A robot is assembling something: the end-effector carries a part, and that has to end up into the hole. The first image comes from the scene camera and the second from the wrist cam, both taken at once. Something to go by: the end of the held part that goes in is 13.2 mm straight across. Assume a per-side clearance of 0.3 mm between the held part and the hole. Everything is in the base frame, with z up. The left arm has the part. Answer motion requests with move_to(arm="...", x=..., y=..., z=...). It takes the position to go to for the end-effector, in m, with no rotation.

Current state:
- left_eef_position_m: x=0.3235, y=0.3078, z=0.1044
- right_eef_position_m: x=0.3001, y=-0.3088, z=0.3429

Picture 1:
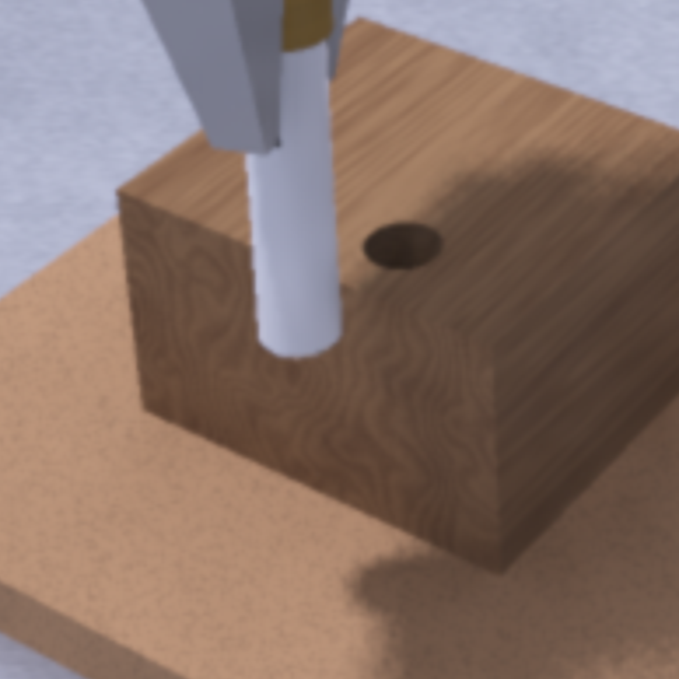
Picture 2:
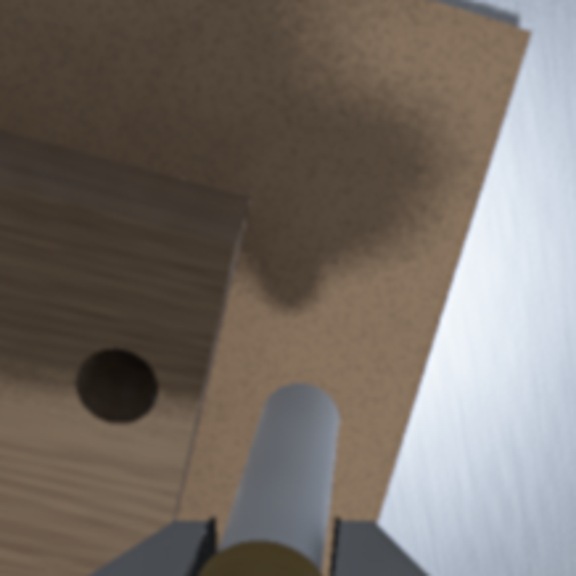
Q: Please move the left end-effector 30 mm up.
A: move_to(arm="left", x=0.3235, y=0.3078, z=0.1344)
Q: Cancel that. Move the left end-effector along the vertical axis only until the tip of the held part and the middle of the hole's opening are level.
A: move_to(arm="left", x=0.3235, y=0.3078, z=0.1020)
